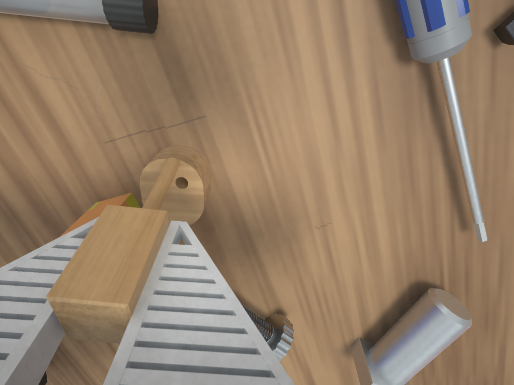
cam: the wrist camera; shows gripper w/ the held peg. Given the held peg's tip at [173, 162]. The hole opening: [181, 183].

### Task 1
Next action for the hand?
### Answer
Tilt the held peg's rear end 11 degrees toward the top of the picture, pivoting on its tip. Move the held peg 2 mm to the right and 9 mm toward the bottom of the picture. Then guide it straight in.

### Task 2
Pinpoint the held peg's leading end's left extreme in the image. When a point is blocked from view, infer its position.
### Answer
[168, 162]

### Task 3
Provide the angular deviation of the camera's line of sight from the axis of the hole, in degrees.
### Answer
29 degrees

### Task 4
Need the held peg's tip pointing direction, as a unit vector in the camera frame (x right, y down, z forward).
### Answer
[0.04, -0.61, 0.79]

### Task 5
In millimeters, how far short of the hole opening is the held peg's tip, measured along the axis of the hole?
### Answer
2 mm

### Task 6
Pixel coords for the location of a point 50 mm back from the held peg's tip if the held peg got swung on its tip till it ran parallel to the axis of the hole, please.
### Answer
[109, 244]

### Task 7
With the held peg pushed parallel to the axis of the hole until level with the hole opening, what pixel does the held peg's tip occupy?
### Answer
[174, 160]
